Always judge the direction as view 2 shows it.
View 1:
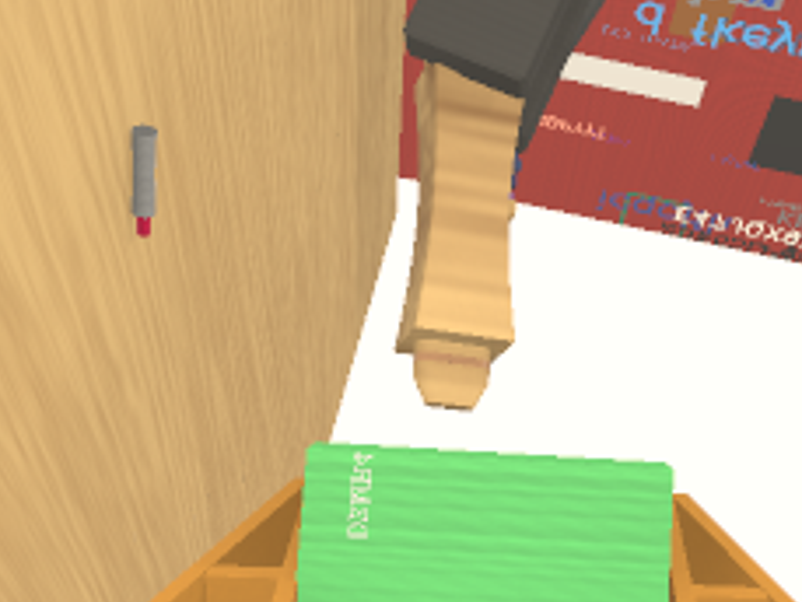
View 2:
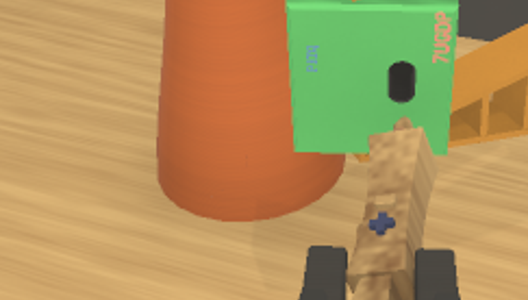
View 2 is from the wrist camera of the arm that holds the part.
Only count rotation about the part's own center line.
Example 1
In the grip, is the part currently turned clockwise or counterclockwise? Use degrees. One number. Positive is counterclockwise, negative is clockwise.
18
